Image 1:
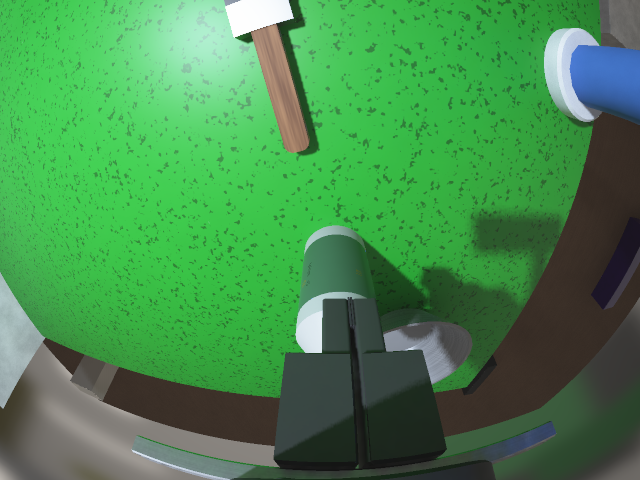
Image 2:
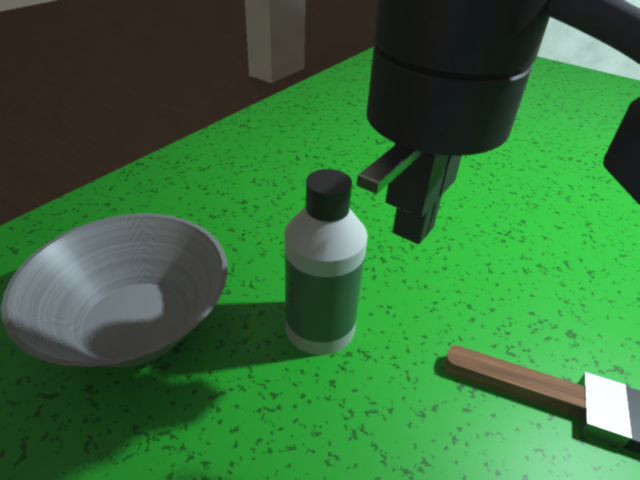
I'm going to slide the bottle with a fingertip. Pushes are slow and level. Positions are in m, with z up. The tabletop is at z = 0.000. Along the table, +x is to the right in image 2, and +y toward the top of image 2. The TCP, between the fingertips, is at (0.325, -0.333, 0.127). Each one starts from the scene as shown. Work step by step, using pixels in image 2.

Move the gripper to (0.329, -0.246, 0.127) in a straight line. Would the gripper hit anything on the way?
Path of the gripper's tip: (413, 230) to (400, 153)
Height above the table: 0.127 m to 0.127 m
Nothing is in the way.
Answer: No

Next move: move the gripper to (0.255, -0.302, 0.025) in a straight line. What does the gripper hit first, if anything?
Path of the gripper's tip: (413, 230) to (292, 306)
Height above the table: 0.127 m to 0.025 m
After 0.039 m, a finger hits the bottle at (358, 251).
Answer: The bottle

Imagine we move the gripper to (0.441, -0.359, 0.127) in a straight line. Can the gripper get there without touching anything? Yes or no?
Path of the gripper's tip: (413, 230) to (637, 268)
Height above the table: 0.127 m to 0.127 m
Nothing is in the way.
Answer: Yes
